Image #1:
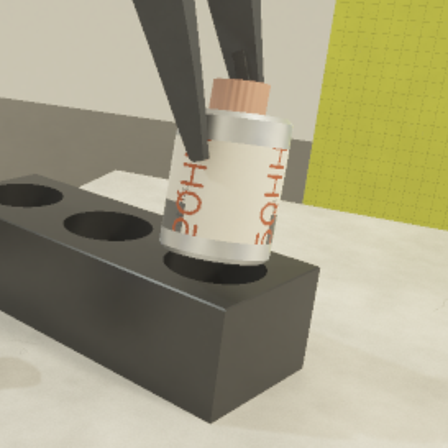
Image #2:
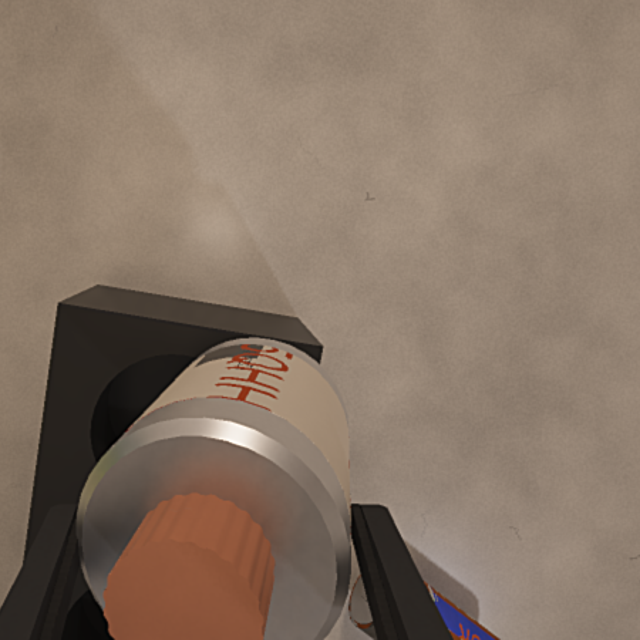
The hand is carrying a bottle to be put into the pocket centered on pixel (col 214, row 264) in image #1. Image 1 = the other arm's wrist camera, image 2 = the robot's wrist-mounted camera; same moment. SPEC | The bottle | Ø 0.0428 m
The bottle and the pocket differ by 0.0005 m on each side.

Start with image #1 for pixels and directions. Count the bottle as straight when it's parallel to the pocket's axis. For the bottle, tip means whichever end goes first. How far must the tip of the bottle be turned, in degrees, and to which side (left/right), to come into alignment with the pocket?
3 degrees, right

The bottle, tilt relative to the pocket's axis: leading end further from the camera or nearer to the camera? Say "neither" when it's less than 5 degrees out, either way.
nearer

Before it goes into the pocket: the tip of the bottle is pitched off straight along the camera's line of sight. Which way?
Toward the lens

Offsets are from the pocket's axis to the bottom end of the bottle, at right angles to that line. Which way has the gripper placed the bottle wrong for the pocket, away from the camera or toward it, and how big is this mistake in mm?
Toward the camera, 23.1 mm.

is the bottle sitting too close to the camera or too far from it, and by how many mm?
too close to the camera, 23.1 mm
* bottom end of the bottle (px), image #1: (212, 253)
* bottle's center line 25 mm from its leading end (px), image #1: (223, 191)
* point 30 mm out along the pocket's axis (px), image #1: (222, 197)
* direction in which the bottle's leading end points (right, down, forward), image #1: [-0.13, 0.98, 0.16]
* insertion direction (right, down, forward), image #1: [-0.03, 0.94, 0.35]
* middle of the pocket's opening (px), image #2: (172, 435)
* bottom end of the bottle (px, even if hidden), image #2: (257, 422)
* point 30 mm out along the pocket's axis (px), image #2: (161, 485)
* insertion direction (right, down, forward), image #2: [0.00, -0.12, 0.99]
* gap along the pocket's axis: 13.1 mm
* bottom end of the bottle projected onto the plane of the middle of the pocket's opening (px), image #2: (254, 405)
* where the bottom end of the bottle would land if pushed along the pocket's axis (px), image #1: (208, 284)
